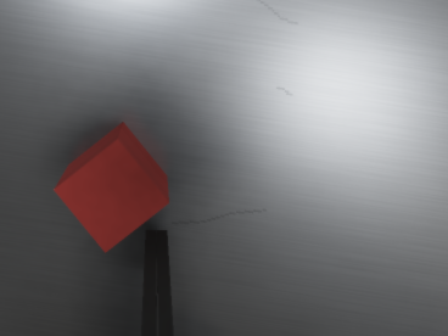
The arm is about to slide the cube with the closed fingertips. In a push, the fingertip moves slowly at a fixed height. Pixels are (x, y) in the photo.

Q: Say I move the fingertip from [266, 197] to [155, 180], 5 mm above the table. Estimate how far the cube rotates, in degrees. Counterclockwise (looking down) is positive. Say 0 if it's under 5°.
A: 0
